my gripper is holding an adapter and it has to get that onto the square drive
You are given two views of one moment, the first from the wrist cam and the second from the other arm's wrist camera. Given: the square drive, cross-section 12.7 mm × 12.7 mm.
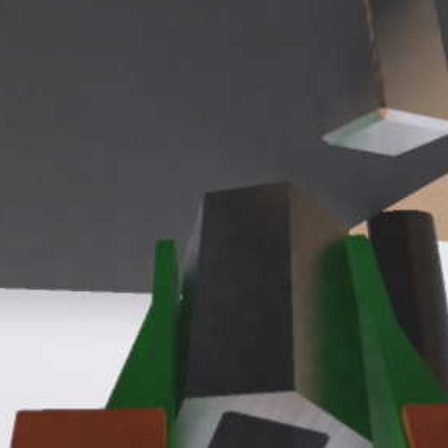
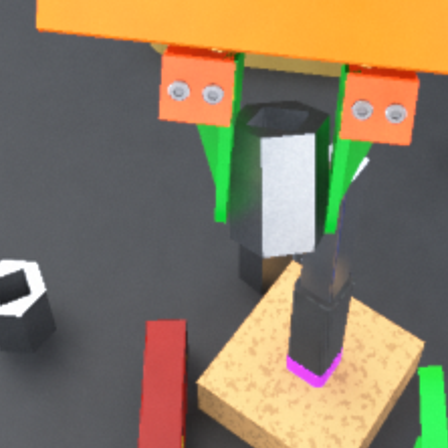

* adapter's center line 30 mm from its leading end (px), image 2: (279, 128)
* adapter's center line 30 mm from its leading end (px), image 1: (264, 426)
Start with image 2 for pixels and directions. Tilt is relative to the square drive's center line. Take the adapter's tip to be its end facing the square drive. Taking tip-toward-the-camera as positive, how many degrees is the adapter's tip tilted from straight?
29 degrees
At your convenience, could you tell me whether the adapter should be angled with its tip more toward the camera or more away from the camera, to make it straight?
Away
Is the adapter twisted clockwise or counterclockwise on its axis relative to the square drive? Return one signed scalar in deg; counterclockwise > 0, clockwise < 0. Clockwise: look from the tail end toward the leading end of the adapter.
+16
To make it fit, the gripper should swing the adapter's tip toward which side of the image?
Left
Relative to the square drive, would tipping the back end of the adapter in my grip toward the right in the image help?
Yes
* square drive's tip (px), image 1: (389, 138)
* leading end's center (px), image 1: (265, 236)
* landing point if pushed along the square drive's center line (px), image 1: (262, 199)
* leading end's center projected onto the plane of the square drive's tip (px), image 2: (279, 245)
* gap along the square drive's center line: 5.8 mm
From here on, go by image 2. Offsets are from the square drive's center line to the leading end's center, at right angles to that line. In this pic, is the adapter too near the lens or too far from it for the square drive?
Too near
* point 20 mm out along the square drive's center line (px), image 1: (415, 306)
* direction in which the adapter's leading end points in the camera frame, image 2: [-0.01, 0.95, 0.30]
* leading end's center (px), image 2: (279, 233)
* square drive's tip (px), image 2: (340, 160)
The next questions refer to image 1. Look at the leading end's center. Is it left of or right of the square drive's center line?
left
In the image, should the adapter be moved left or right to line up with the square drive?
Right
